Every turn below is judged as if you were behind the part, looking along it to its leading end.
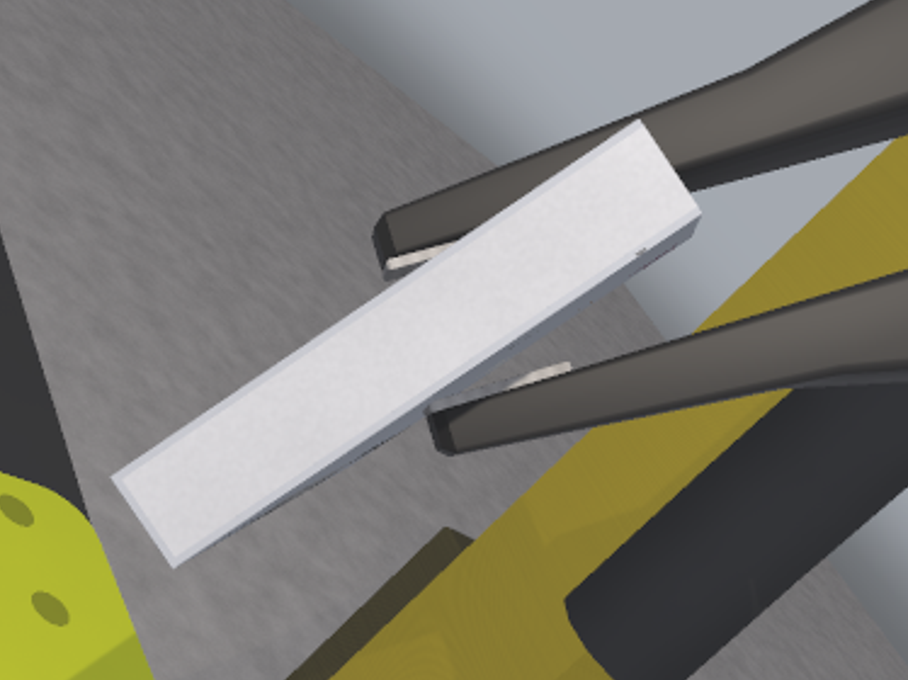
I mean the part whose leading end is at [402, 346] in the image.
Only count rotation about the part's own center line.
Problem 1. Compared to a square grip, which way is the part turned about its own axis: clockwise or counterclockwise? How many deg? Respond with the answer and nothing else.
Clockwise, 17 degrees

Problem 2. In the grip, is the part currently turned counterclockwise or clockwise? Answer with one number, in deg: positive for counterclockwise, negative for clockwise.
-17

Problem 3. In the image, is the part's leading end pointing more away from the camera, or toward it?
Toward
